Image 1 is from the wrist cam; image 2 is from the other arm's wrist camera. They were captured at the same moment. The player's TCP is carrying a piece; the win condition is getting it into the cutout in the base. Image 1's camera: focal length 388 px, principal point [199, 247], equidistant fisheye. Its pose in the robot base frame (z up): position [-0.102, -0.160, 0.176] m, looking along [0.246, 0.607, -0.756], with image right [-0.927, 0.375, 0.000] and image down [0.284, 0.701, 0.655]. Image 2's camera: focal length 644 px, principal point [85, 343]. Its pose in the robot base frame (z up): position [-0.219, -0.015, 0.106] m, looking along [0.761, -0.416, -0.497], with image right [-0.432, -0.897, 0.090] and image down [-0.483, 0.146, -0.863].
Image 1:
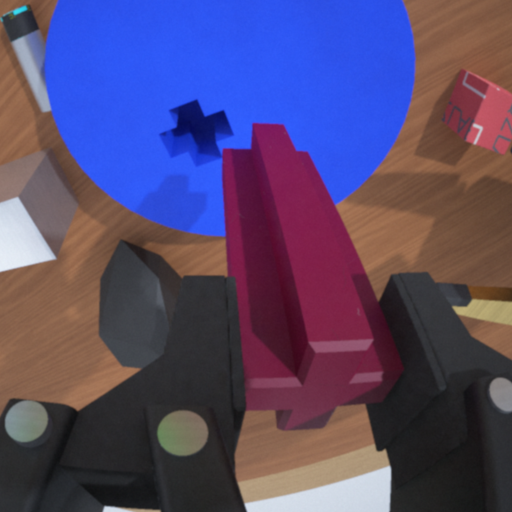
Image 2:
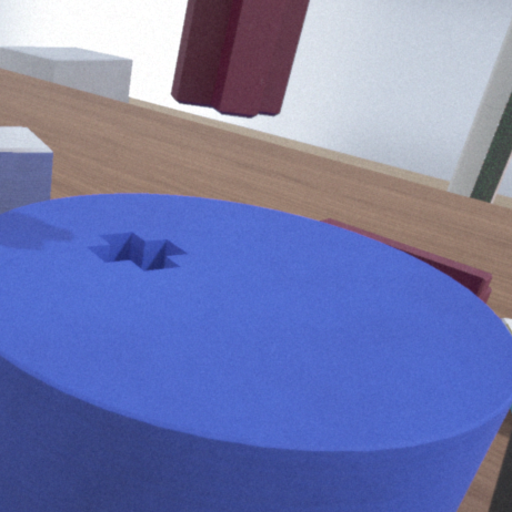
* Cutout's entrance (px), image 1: [196, 134]
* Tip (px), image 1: [264, 161]
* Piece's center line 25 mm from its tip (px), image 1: [278, 212]
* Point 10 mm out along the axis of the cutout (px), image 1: [196, 145]
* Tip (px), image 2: [223, 108]
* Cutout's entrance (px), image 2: [137, 250]
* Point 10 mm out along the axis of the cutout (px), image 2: [142, 215]
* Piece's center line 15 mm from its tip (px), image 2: [239, 33]
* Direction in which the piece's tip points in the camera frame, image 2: [-0.13, 0.87, 0.48]
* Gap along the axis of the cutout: 41.6 mm
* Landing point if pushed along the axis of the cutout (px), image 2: [190, 280]
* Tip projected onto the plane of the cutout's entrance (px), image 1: [247, 108]
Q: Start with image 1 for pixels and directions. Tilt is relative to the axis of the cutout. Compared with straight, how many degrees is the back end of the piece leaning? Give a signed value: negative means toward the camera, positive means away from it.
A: -2.5°
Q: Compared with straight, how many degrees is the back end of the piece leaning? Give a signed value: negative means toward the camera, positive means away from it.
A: -2.5°
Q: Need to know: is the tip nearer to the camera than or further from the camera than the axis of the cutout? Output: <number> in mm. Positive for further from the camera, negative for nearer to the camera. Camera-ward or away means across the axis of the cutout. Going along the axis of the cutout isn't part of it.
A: -8.0
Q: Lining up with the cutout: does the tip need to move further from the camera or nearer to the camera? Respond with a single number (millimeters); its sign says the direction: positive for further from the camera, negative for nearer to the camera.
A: 8.0
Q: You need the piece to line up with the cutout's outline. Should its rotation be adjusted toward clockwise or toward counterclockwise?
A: It should be adjusted toward counterclockwise.
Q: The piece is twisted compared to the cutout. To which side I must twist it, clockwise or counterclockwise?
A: Counterclockwise
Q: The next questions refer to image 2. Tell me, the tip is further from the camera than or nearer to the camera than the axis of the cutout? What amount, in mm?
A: 15.6 mm nearer
